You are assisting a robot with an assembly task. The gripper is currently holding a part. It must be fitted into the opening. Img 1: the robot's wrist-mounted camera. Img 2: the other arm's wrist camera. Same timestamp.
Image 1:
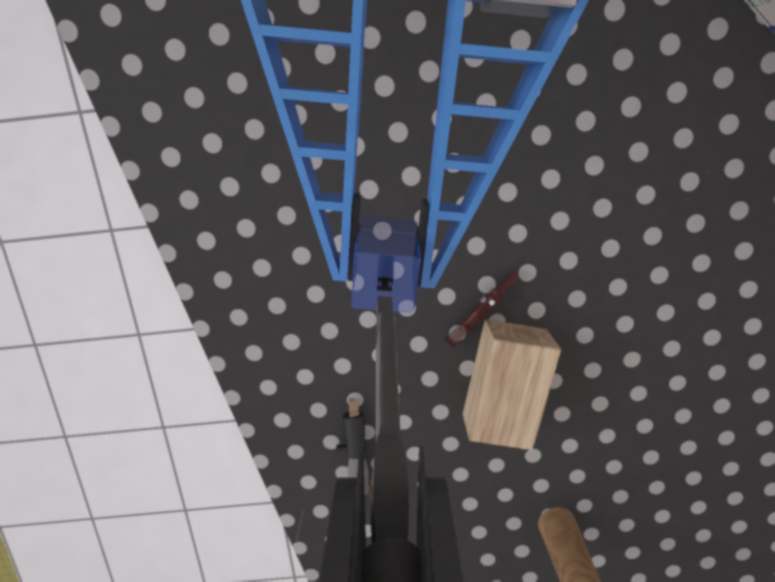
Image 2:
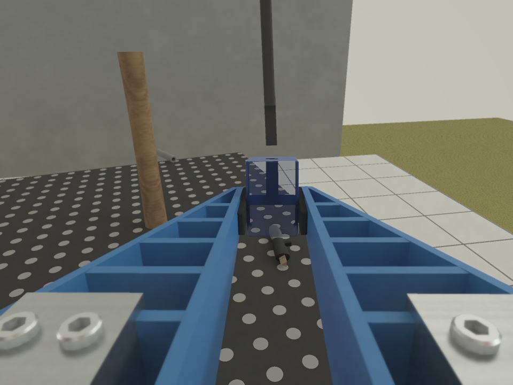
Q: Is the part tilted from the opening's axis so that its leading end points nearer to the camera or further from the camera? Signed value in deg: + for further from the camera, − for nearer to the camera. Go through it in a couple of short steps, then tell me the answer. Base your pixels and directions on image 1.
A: Leading end at (384, 302)
50 mm back along its center line: (388, 460)
If it were straight, that would be at (378, 459)
The difference has a component of 0.3 px further from the camera
At about 4.27 px/mm, that's 0.3 / 4.27 = 0.1 mm
Its rear end leans asin(0.1 / 50) = 0° that way
So: 0

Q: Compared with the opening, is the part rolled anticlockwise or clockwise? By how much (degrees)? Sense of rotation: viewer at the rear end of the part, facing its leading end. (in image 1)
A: Clockwise, 1 degree

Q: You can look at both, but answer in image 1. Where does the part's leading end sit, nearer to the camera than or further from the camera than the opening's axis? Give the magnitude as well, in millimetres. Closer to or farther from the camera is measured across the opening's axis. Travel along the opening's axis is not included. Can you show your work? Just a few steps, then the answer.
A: Image 1: leading end at (384, 302), opening at (385, 284)
Image 2: leading end at (271, 145), opening at (271, 158)
Let g be the gap along the axis, d the offset away from image 1's camera, and s the offset to the right in image 1
s ≈ 0.0 mm
In image 1 it looks 4.4 mm out along the axis: 0.49 g + 0.87 d = 4.4
In image 2 it looks 4.4 mm out along the axis: 1.0 g + 0.09 d = 4.4
Solving: g = 4.2 mm, d = 2.7 mm
So: Further, 2.7 mm

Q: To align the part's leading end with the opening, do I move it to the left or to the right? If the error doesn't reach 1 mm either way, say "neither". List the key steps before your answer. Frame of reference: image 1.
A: Leading end at (384, 302), opening at (385, 284)
Gap along the axis ≈ 4.2 mm
Pushed straight in, it lands at (384, 293)
Its miss has a component of 0.2 px to the left
Scale that way ≈ 3.98 px/mm
Offset = 0.2 / 3.98 = 0.1 mm
So: neither

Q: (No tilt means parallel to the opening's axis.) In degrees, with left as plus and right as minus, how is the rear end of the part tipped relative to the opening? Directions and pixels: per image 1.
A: -2°
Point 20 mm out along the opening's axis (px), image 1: (383, 329)
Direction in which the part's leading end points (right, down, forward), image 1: [-0.02, -0.50, 0.87]
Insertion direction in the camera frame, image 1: [0.01, -0.50, 0.87]
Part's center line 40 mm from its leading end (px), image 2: (266, 14)
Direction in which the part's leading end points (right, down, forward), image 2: [0.05, 0.98, 0.18]
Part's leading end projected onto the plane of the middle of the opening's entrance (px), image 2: (271, 158)
